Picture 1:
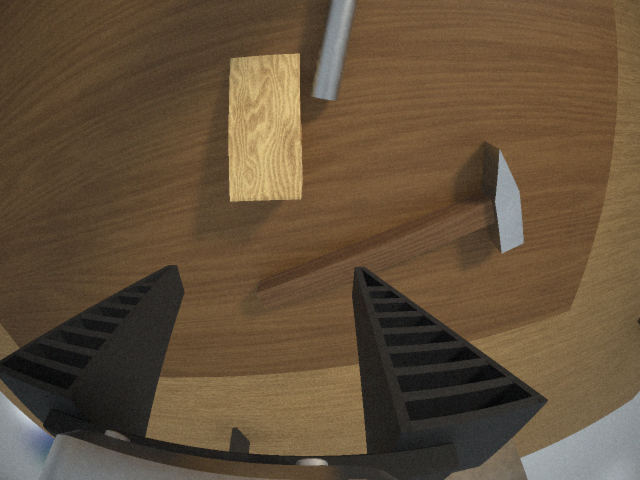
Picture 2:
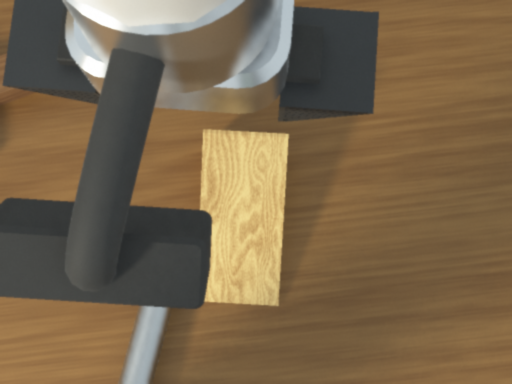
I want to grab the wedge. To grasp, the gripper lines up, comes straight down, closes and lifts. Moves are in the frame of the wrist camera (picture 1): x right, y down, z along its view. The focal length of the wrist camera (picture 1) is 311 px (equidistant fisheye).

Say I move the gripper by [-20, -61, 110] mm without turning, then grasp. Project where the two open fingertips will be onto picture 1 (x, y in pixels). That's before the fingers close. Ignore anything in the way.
[221, 176] and [307, 175]

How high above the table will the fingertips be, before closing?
16 mm

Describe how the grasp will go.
It's held firmly, and lifts cleanly.
